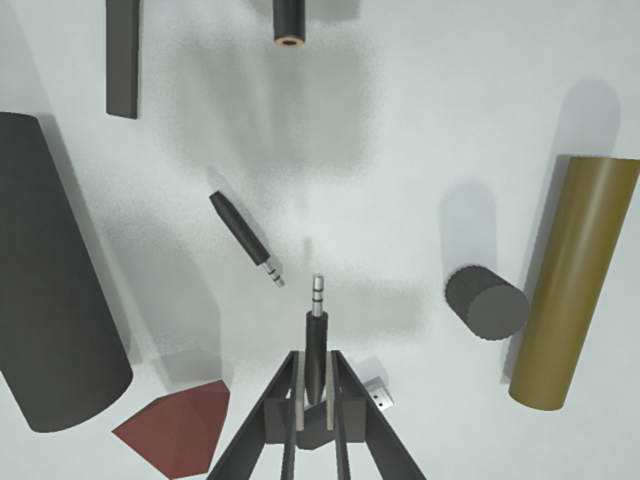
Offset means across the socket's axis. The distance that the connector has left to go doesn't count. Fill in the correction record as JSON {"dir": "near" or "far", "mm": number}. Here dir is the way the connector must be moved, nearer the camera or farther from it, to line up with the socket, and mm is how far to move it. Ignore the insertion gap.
{"dir": "far", "mm": 1}

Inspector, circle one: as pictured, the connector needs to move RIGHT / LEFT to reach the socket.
Left

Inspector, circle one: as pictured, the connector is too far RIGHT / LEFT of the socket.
Right

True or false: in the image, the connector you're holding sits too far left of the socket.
False
